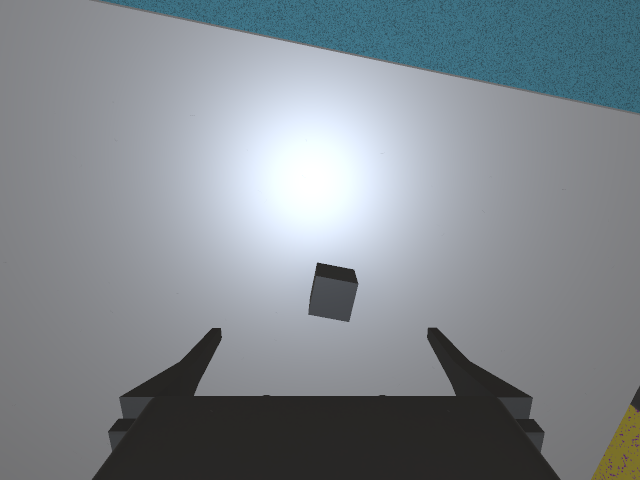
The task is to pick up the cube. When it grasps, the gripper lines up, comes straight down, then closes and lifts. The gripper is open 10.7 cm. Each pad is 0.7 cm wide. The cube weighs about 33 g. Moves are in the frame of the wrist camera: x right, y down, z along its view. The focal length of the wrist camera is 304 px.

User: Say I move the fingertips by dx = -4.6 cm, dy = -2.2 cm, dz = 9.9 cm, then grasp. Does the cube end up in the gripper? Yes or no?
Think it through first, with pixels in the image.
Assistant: Open fingertips: [204, 271] and [330, 271]
Their height above the table: 1.0 cm
Way in: a finger hits the cube at [335, 279].
Answer: No

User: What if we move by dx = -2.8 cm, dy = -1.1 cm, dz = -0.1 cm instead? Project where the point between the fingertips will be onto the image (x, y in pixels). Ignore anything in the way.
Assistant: [269, 311]

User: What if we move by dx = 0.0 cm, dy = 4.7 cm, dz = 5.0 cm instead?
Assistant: [323, 379]
